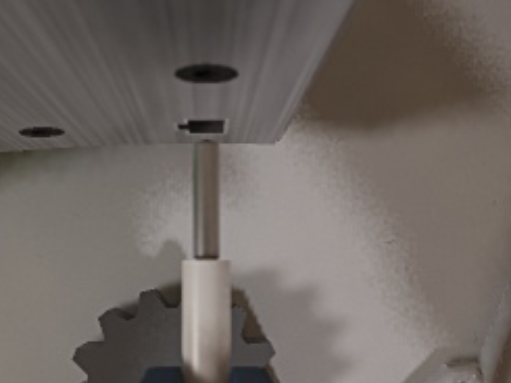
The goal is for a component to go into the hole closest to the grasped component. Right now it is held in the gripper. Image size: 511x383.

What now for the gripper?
It's lined up and straight, so guide it straight in.
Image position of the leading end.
(206, 141)
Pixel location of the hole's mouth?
(206, 74)
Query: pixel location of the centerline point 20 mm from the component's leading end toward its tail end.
(206, 274)
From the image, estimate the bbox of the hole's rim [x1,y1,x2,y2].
[192, 69, 220, 78]
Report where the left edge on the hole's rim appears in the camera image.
(192, 74)
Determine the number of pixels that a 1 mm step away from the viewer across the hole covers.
2.0
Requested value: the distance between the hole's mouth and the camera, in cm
9.8 cm
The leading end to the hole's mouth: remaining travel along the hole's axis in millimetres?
10.9 mm
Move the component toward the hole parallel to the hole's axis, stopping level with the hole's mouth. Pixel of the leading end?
(206, 74)
